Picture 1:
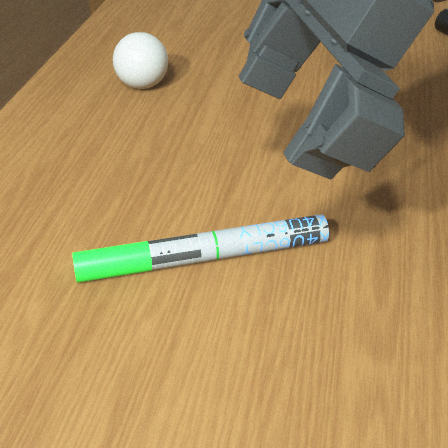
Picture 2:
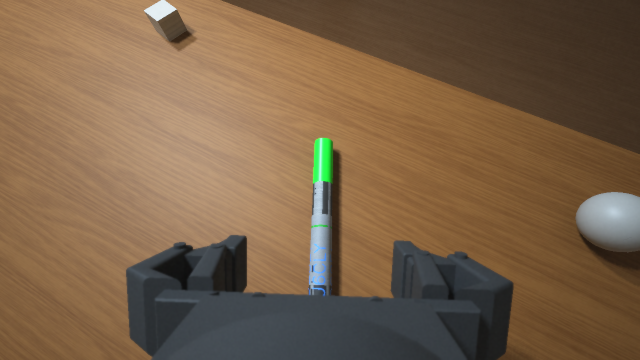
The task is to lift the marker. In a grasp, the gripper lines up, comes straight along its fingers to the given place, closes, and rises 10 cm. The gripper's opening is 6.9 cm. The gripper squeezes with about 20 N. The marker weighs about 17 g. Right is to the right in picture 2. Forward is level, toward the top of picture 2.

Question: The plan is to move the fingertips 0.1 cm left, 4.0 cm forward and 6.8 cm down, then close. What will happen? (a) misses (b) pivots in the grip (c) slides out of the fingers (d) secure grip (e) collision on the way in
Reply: d
